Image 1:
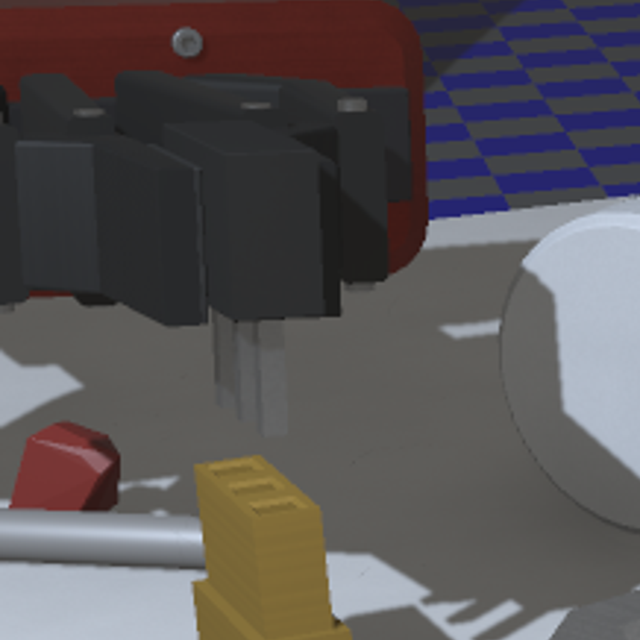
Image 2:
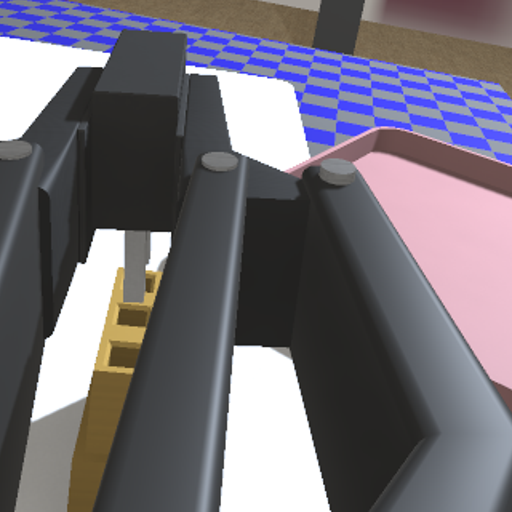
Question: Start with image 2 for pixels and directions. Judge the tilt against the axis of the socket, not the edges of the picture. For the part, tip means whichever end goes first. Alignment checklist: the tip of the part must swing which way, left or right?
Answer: left
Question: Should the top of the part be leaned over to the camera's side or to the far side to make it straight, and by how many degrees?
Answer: To the far side, 2.6 degrees.
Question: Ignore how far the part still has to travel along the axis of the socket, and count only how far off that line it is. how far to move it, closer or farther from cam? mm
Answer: closer, 3 mm
